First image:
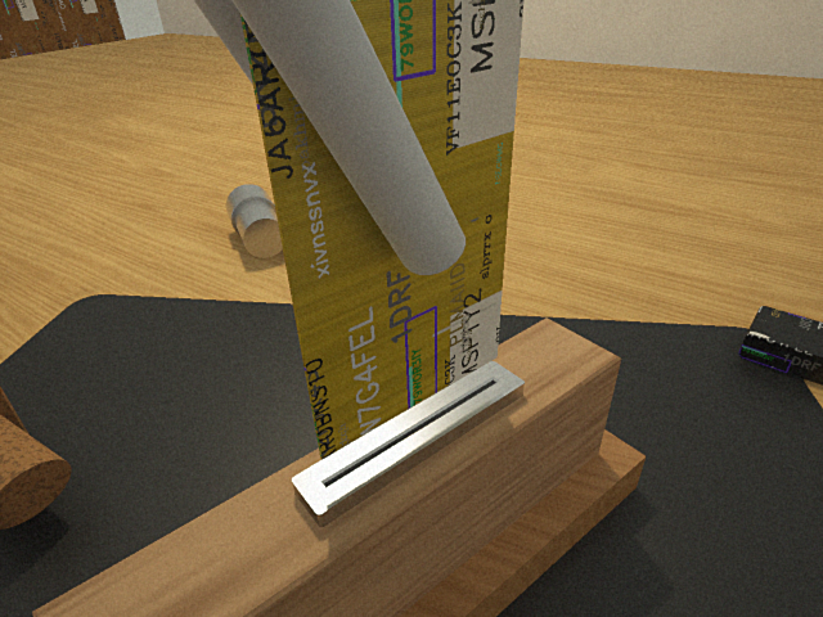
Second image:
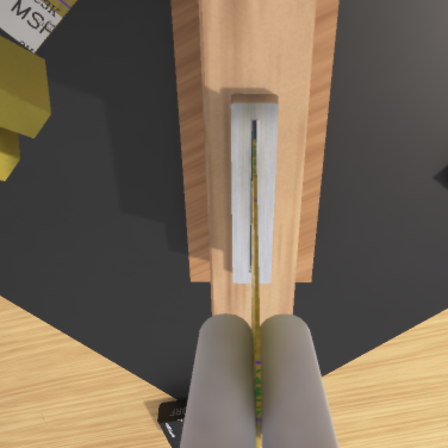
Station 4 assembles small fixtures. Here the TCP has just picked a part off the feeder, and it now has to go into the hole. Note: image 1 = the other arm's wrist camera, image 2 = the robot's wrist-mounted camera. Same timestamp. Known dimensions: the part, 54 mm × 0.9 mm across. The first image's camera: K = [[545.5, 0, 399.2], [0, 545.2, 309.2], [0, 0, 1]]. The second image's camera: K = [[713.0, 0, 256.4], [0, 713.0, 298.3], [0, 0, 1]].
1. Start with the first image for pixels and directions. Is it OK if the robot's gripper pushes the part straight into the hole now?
Yes. It's lined up and straight, so push it straight in.
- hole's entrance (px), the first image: [418, 426]
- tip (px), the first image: [417, 403]
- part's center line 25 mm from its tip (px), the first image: [414, 318]
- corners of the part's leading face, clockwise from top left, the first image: [325, 455], [491, 358], [493, 360], [328, 457]
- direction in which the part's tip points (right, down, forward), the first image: [0.04, 0.83, 0.56]
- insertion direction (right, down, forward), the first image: [0.04, 0.83, 0.56]
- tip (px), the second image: [253, 220]
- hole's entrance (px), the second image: [253, 203]
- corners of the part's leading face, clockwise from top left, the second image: [252, 143], [256, 143], [253, 284], [250, 284]
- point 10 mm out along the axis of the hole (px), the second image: [253, 225]
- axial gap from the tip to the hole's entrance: 7.9 mm
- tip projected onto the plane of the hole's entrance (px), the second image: [253, 203]
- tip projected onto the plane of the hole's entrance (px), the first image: [418, 426]
